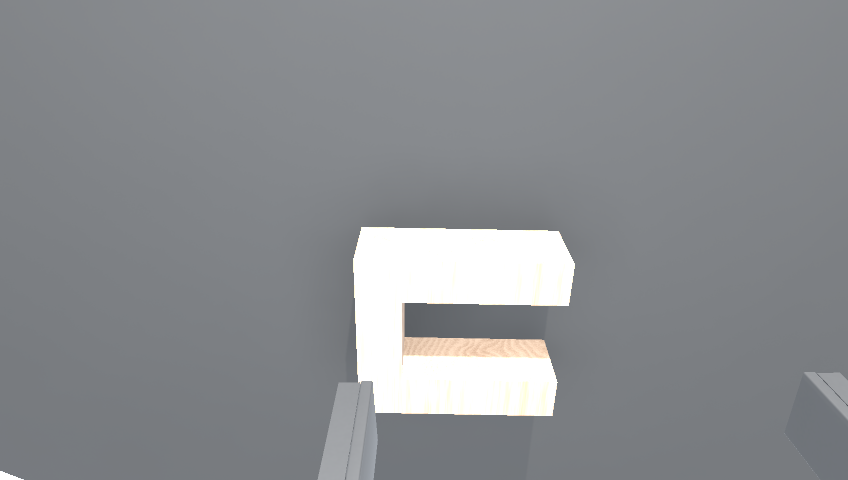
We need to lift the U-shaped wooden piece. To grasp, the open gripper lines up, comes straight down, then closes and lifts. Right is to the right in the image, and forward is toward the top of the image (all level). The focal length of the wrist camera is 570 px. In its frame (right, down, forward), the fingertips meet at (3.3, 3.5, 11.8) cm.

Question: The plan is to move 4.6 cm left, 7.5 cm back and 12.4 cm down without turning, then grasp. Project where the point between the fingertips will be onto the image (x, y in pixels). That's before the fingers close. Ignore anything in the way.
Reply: (396, 346)

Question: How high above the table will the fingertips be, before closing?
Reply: 2.3 cm

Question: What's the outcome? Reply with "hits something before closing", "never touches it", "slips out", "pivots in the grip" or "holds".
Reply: holds

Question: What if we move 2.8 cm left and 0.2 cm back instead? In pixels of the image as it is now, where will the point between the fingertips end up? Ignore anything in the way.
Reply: (445, 411)
